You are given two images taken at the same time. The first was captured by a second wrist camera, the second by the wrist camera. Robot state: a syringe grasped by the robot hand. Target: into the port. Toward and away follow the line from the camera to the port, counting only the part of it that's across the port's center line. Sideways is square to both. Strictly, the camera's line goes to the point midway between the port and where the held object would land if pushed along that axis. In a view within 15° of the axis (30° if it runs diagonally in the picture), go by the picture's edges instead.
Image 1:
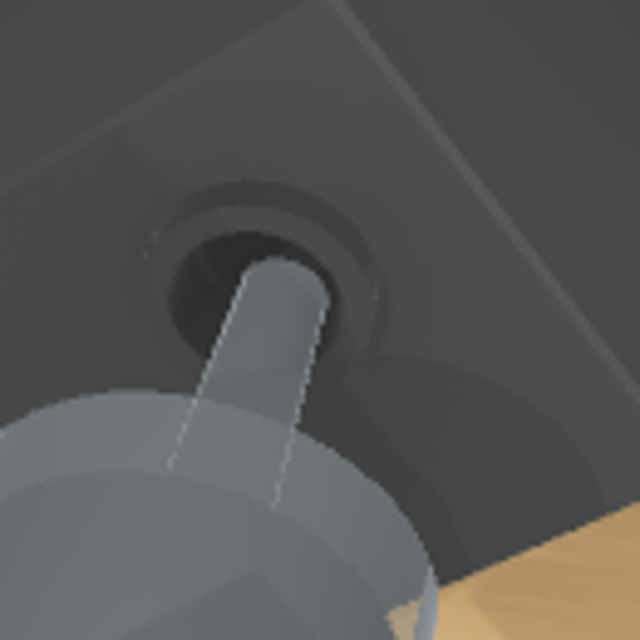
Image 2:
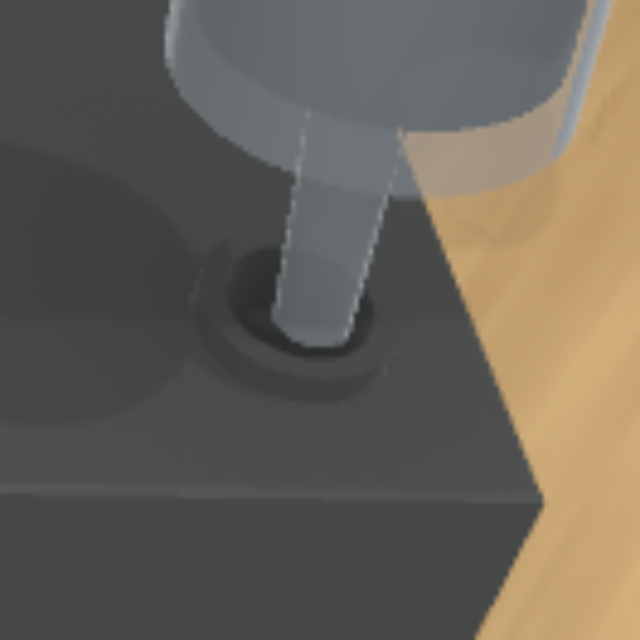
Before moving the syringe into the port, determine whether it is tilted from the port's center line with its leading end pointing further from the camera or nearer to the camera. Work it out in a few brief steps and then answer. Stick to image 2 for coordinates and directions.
If it were straight, the syringe would be seen about 44° from end-on
It's seen about 49° from end-on
Its rear end leans 49 - 44 = 5° further from the camera, so its leading end points nearer to the camera
Answer: Nearer

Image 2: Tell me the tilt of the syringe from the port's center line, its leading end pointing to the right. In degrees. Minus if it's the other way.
6

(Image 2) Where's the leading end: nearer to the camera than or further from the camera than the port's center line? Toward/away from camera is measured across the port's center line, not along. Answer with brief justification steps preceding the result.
Image 2: leading end at [311, 322], port at [299, 301]
Image 1: leading end at [284, 292], port at [255, 305]
Let g be the gap along the axis, d the offset away from image 2's camera, and s the offset to the right in image 2
s ≈ 1.1 mm
In image 2 it looks -1.0 mm out along the axis: 0.7 g + 0.72 d = -1.0
In image 1 it looks 1.3 mm across the axis (right is positive): -0.95 d - 0.33 s = 1.3
Solving: g = 0.4 mm, d = -1.8 mm
Answer: Nearer
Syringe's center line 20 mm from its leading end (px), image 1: [195, 566]
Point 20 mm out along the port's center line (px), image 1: [193, 547]
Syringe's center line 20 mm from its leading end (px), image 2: [366, 75]
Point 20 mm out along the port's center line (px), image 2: [381, 84]
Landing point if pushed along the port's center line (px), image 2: [309, 327]
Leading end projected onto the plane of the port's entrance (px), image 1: [285, 287]

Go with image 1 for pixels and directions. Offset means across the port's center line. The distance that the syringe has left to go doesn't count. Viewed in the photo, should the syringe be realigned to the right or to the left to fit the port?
Left

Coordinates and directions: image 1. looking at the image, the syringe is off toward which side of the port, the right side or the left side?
the right side
